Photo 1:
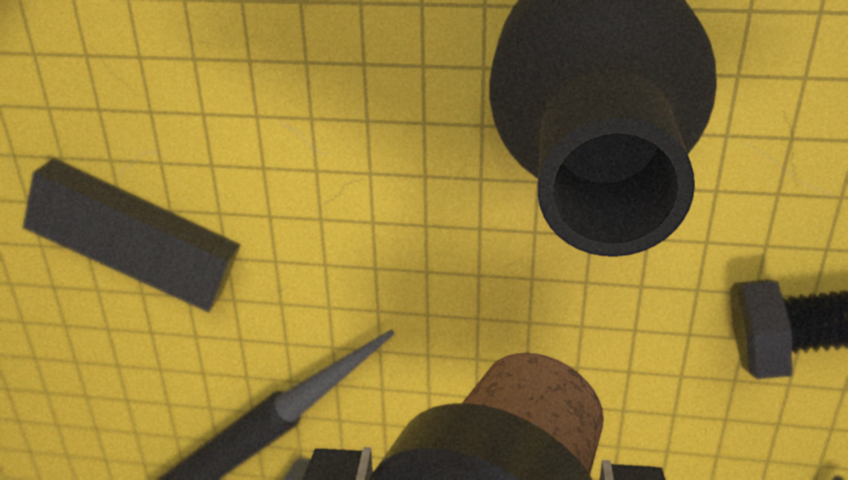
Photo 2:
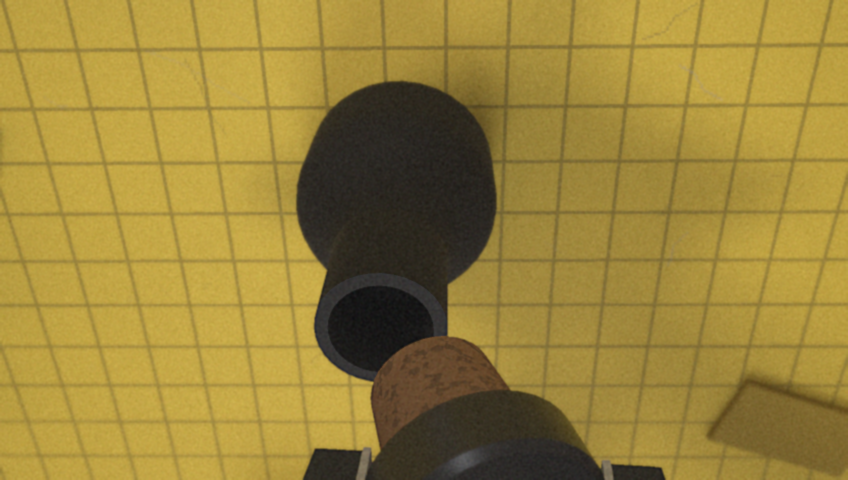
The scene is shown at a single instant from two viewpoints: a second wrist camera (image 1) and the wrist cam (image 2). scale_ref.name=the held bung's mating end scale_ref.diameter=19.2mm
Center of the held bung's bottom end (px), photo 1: [541, 405]
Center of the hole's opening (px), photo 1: [614, 190]
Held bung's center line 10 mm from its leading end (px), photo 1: [516, 454]
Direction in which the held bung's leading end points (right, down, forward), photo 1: [0.43, -0.44, 0.79]
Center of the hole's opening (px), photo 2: [380, 330]
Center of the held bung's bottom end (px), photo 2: [432, 388]
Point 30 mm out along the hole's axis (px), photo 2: [366, 446]
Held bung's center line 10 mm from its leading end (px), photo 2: [454, 438]
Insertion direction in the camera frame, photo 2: [0.01, -0.48, 0.88]
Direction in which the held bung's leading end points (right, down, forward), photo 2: [-0.28, -0.46, 0.84]
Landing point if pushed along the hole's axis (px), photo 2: [435, 256]
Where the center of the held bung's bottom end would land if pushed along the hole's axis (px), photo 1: [545, 270]

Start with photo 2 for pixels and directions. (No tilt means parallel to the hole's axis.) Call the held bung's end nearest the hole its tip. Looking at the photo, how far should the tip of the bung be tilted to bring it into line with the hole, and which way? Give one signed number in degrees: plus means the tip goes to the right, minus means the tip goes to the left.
16.9°

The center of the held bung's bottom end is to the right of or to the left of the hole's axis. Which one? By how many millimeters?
8.9 mm right

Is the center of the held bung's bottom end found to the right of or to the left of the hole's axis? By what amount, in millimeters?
8.9 mm right

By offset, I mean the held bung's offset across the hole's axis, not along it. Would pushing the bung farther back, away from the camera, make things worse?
No
